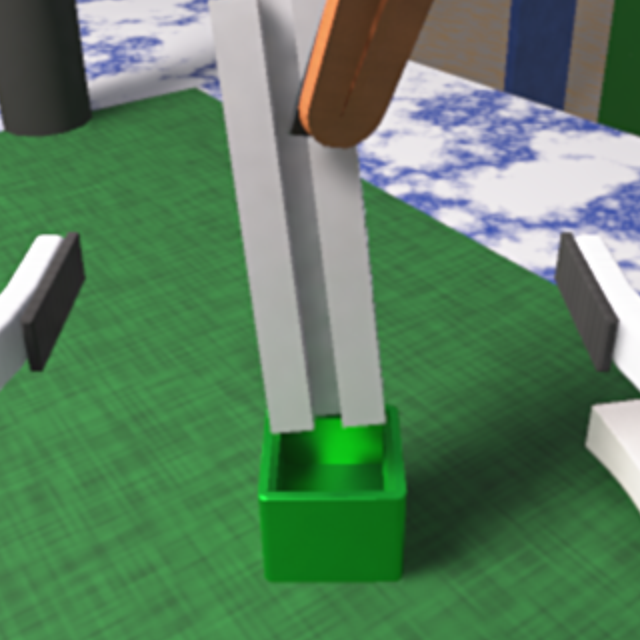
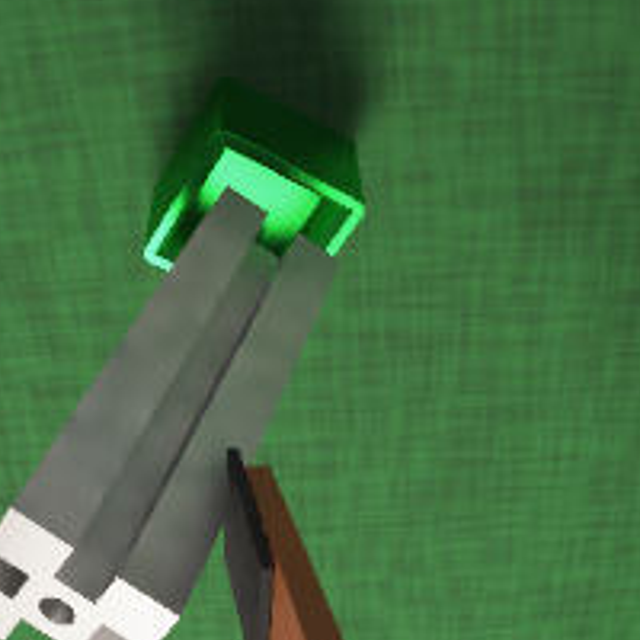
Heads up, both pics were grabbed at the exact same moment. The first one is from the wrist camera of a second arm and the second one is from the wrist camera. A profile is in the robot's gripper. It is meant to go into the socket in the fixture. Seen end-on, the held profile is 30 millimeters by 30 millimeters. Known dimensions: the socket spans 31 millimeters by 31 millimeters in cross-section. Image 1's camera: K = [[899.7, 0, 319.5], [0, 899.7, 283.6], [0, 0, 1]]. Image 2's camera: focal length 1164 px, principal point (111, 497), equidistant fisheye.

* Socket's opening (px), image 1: (332, 448)
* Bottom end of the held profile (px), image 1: (330, 403)
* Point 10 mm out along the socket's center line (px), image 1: (331, 421)
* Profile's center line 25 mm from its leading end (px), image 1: (319, 319)
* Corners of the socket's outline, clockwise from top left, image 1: (280, 414), (383, 413), (388, 485), (275, 486)
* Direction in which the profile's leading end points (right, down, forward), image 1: [0.12, 0.95, 0.29]
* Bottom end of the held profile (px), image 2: (250, 268)
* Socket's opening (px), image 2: (252, 232)
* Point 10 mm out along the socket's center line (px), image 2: (252, 254)
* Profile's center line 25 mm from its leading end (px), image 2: (218, 326)
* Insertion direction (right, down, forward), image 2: [0.11, -0.69, 0.72]
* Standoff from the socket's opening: 16.0 mm
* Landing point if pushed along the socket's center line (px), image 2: (251, 232)
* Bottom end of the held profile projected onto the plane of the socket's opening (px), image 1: (330, 447)

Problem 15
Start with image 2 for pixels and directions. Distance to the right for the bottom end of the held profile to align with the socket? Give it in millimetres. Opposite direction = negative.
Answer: 0.2

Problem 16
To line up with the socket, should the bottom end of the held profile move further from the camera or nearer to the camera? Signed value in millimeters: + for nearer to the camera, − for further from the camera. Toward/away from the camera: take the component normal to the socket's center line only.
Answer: 0.2

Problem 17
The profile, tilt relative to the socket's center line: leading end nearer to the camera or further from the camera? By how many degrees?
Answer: 2° further

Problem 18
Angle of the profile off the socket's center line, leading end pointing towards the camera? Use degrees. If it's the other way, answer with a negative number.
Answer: -2

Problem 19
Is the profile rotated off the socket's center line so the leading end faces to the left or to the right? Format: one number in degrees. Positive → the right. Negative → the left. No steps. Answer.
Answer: 15

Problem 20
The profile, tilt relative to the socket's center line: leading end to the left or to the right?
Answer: Right

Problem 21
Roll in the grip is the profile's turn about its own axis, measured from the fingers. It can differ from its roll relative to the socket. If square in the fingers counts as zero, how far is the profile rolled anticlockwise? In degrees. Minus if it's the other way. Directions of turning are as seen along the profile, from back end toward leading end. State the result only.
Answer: -27

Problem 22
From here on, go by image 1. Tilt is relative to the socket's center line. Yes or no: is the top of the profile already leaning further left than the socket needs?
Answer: yes

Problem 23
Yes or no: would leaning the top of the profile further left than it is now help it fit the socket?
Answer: no
